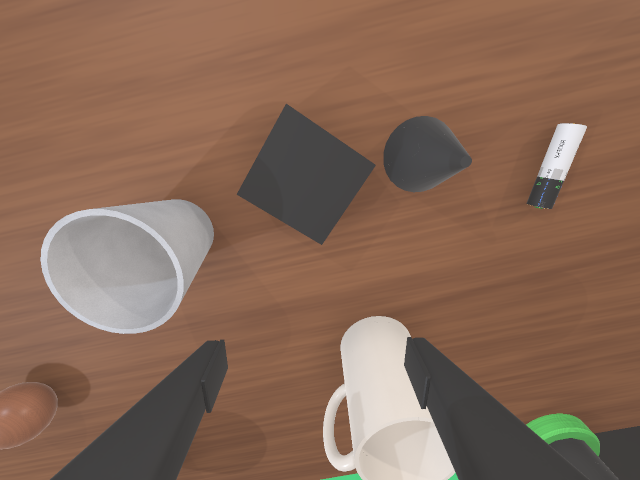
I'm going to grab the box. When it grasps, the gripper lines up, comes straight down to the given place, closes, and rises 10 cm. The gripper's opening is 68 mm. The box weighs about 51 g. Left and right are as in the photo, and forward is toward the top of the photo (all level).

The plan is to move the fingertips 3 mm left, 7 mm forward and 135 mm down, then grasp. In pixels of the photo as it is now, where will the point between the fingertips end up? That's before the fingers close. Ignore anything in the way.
(312, 230)

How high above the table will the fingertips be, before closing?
21 mm

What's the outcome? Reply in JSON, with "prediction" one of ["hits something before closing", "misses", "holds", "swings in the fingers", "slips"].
{"prediction": "slips"}
